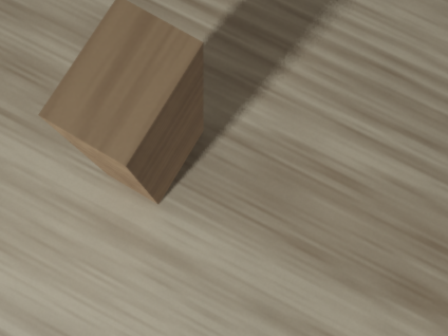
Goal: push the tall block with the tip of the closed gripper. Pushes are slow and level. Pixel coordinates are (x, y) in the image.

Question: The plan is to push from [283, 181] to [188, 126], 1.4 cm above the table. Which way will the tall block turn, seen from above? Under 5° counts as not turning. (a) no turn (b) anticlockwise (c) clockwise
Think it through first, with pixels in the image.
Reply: In the image, it goes mostly left.
The center of mass is at [143, 124]. Projected to the push's height, it's at [152, 145].
The push's line passes above the center of mass.
Pushing left, above the center of mass, turns it counterclockwise.
Answer: b
